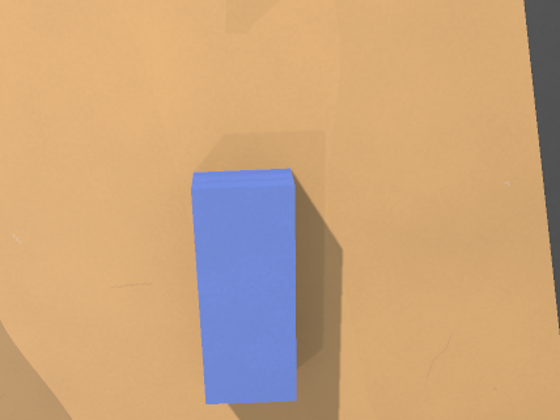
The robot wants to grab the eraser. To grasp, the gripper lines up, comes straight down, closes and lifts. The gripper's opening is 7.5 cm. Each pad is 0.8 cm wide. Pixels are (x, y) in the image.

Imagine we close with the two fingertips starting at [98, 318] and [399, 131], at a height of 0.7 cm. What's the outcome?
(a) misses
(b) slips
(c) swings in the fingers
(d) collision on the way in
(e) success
e
